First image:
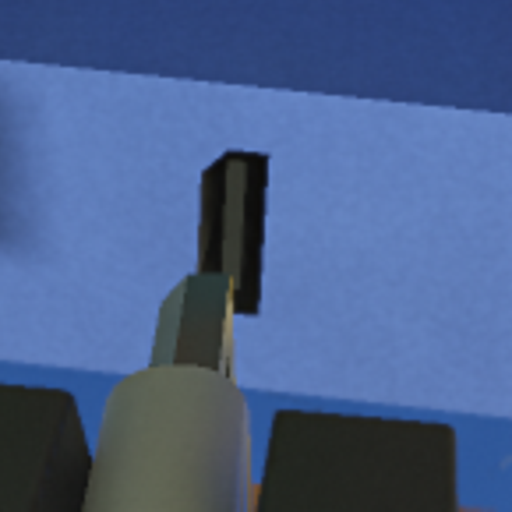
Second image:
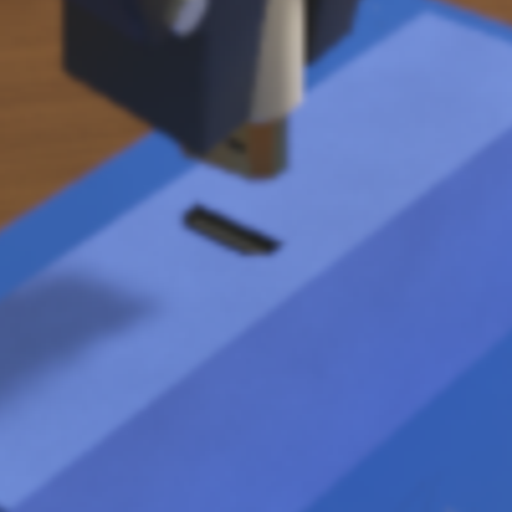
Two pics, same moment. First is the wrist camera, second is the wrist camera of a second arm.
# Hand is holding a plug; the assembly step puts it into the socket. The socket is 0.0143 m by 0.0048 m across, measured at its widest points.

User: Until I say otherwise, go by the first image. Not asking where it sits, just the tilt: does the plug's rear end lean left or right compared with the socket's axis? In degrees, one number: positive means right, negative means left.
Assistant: 5
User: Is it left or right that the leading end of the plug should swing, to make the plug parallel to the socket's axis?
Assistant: right
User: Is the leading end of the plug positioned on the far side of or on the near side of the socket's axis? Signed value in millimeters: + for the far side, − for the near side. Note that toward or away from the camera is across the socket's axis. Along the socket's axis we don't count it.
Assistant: 1
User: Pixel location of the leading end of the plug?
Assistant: [200, 359]
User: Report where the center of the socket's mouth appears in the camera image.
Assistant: [231, 233]
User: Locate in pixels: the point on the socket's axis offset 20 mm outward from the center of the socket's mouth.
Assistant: [167, 476]
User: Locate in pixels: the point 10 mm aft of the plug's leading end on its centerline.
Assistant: [180, 496]
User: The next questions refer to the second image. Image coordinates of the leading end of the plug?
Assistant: [227, 162]
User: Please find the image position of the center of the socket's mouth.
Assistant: [227, 232]
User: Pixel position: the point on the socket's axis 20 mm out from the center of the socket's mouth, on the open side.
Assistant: [215, 87]
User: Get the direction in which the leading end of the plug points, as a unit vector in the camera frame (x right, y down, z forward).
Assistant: [-0.02, 0.93, 0.38]
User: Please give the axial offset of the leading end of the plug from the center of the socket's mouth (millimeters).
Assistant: 10 mm
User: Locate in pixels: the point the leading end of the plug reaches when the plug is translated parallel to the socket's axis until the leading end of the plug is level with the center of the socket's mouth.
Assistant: [234, 235]
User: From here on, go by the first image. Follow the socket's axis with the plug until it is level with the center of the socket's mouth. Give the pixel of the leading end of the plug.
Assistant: [229, 245]
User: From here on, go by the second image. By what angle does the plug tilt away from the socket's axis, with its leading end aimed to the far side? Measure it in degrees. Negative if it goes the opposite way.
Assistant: -4
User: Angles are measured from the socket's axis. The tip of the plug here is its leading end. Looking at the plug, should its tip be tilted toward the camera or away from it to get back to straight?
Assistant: away
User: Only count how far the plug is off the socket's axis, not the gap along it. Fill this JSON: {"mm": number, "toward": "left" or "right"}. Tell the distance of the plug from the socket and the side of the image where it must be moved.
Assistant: {"mm": 1, "toward": "left"}
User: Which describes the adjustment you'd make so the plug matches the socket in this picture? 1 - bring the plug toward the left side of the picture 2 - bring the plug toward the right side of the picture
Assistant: 1
